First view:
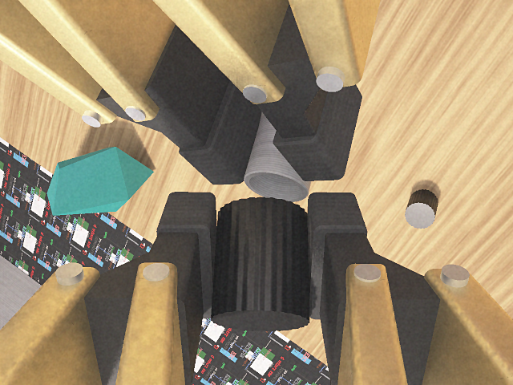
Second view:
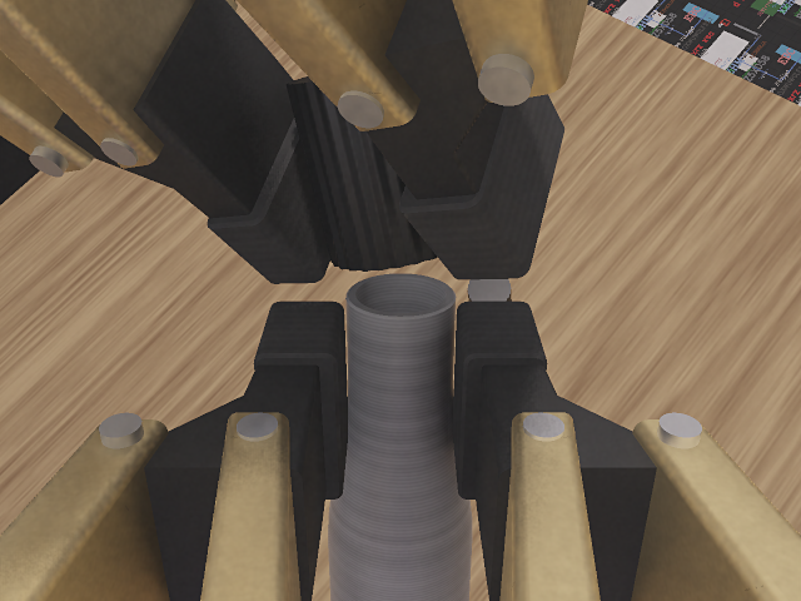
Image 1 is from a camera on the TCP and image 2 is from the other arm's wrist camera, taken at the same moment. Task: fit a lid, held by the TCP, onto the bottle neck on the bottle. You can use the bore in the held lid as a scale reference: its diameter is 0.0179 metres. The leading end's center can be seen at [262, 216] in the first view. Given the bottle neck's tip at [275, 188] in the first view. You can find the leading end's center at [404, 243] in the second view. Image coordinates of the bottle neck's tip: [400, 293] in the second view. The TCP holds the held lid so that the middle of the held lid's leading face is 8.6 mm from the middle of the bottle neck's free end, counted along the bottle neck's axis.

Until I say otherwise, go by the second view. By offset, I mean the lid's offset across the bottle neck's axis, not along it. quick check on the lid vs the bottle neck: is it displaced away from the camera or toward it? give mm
toward the camera, 1.6 mm
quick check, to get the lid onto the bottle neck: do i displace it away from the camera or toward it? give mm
away from the camera, 1.6 mm
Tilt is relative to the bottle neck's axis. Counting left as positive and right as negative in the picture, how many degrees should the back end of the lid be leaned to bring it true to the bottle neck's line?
-12°
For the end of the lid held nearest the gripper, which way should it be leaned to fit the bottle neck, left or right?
right
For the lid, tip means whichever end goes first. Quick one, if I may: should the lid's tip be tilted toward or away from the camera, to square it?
Away
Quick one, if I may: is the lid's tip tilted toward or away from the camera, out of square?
Toward
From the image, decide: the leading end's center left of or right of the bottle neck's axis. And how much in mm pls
0.5 mm right
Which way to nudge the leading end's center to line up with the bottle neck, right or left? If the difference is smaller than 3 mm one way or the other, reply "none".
none
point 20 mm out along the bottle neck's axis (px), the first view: [256, 263]
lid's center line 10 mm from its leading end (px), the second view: [389, 176]
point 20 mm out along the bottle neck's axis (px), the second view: [401, 163]
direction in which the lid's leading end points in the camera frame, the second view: [0.21, 0.92, 0.34]
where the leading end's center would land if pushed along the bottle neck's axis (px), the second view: [404, 297]
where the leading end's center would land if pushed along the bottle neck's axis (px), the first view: [270, 185]
